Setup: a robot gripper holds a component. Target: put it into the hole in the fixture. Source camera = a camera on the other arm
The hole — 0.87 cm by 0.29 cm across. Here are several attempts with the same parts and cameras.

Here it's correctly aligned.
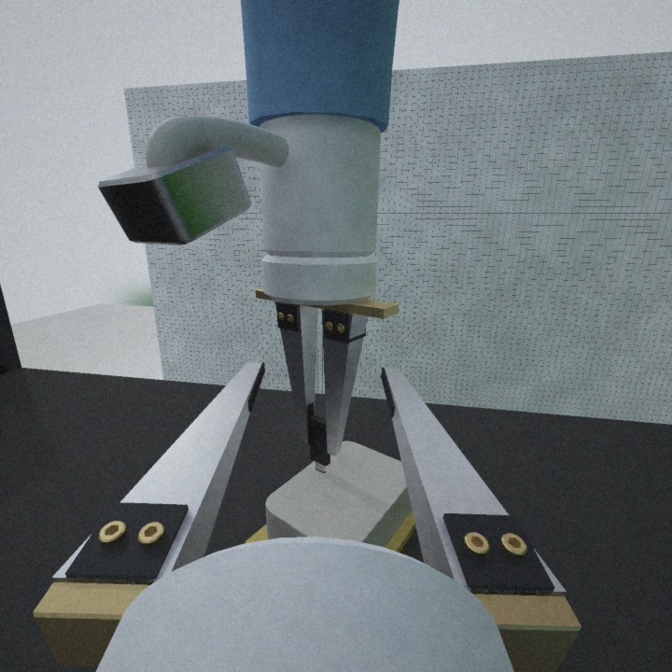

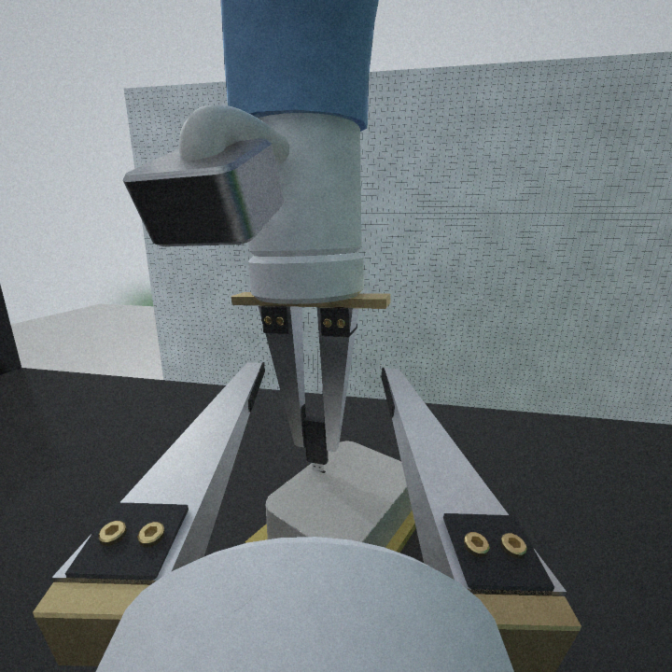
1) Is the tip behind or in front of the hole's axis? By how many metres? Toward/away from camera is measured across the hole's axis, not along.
In front, 0.0009 m
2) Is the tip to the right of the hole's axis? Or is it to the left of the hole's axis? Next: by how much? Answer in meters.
Left, 0.0017 m
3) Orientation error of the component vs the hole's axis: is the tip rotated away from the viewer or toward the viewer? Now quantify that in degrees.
Toward, 1 degree
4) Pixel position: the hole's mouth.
x=320, y=470
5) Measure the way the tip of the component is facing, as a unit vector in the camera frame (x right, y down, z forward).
[0.03, 0.96, 0.27]

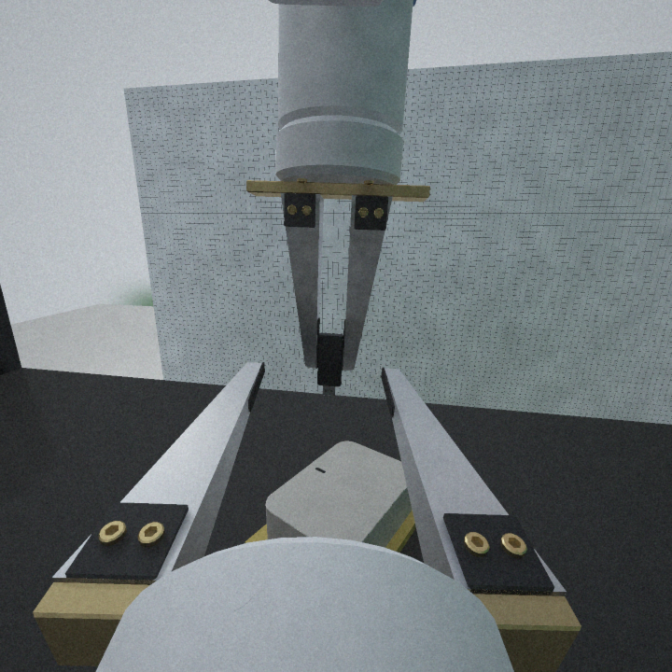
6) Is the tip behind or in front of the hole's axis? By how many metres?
In front, 0.0081 m
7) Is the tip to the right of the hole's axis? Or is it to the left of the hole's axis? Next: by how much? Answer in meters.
Right, 0.0054 m
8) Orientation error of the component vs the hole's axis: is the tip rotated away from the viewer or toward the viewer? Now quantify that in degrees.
Toward, 2 degrees
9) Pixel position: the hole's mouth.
x=320, y=470
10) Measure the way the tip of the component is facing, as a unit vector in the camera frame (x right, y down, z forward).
[-0.04, 0.97, 0.24]

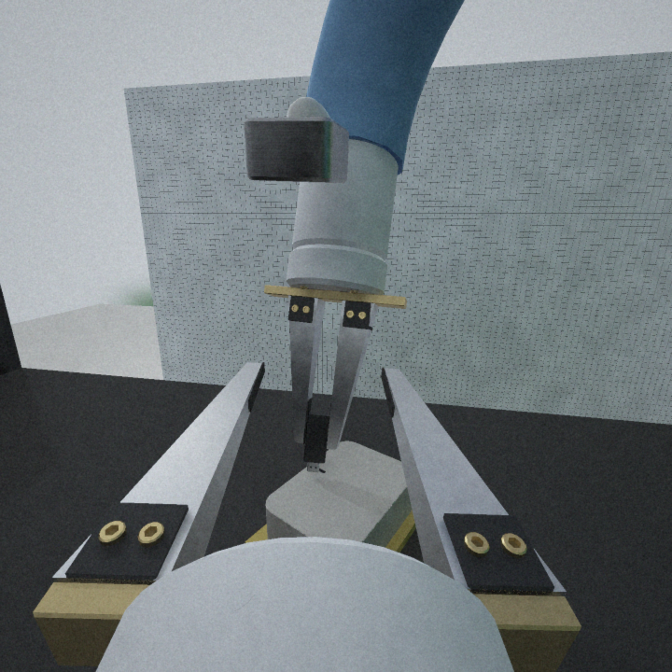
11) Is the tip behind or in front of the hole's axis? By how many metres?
In front, 0.0062 m
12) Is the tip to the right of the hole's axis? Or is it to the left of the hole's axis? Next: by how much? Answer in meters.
Left, 0.0053 m
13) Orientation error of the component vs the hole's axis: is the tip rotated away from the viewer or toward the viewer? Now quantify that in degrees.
Toward, 16 degrees
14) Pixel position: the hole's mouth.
x=320, y=470
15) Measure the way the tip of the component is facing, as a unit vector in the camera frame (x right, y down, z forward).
[-0.12, 0.99, 0.00]

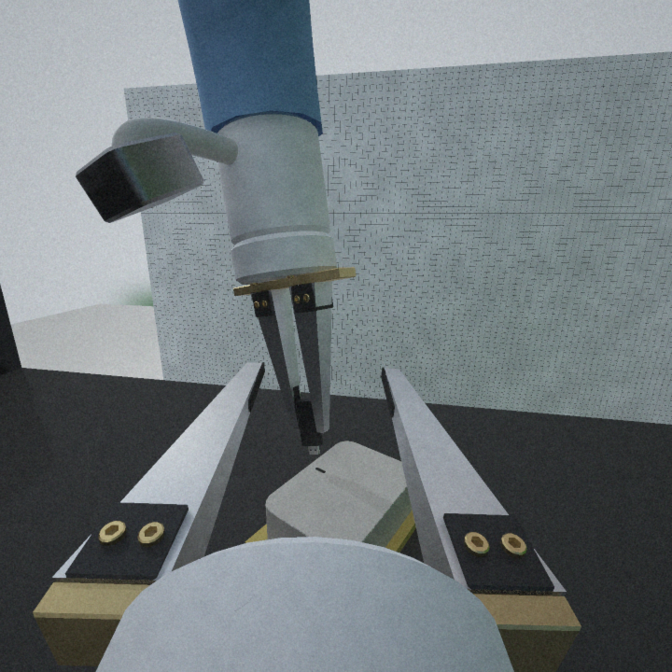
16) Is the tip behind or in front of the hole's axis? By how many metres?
Behind, 0.0043 m
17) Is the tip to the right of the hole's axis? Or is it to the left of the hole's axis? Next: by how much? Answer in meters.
Left, 0.0043 m
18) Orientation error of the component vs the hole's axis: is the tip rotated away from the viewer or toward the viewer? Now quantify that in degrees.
Toward, 10 degrees
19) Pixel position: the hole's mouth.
x=320, y=470
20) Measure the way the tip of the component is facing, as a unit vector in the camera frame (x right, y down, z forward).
[0.13, 0.98, 0.12]

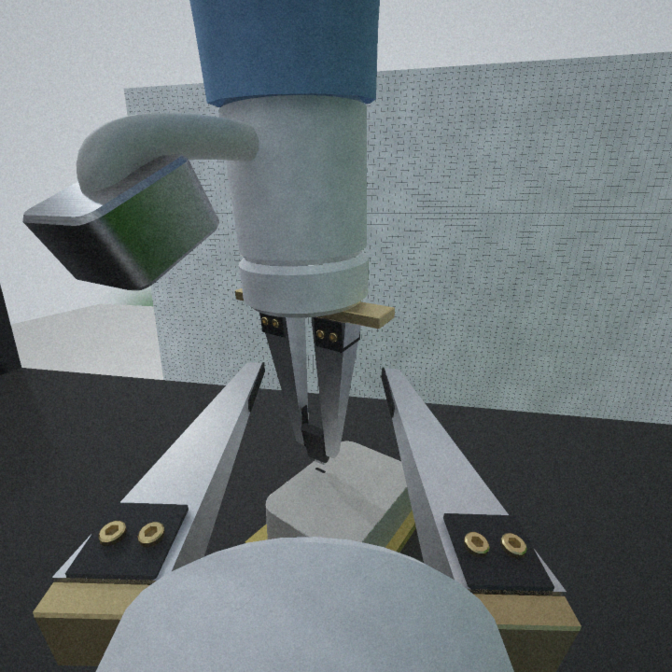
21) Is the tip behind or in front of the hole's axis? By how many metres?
Behind, 0.0016 m
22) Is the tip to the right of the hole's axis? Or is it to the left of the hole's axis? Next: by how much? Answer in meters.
0.0000 m
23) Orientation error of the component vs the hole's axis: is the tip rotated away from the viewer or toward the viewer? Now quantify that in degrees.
Away, 24 degrees
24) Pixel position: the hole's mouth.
x=320, y=470
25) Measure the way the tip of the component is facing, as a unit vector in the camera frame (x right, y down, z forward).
[0.11, 0.75, 0.65]

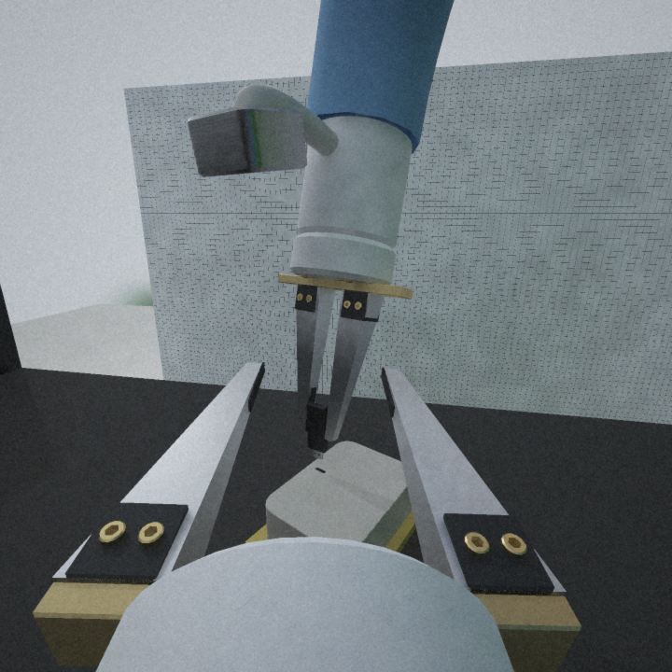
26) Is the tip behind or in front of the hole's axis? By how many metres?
Behind, 0.0012 m
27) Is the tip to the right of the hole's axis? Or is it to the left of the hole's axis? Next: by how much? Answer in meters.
Left, 0.0016 m
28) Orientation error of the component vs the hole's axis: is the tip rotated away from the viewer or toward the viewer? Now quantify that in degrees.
Toward, 3 degrees
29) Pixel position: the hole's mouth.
x=320, y=470
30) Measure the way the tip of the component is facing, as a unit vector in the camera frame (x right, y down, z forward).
[0.01, 0.97, 0.24]

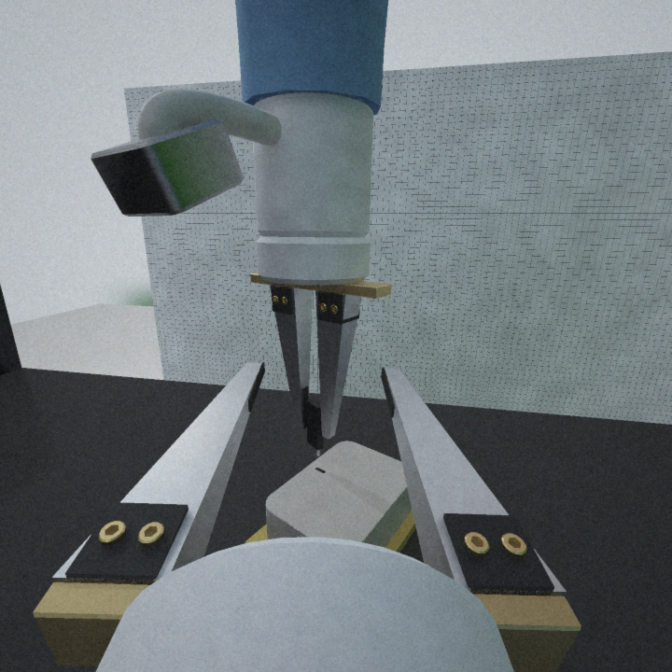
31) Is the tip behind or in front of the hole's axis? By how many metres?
Behind, 0.0044 m
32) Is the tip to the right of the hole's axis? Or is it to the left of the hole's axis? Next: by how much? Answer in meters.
Left, 0.0034 m
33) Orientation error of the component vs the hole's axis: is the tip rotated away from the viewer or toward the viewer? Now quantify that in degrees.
Toward, 1 degree
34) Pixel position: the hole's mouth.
x=320, y=470
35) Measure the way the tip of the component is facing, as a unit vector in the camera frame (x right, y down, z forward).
[0.00, 0.96, 0.27]
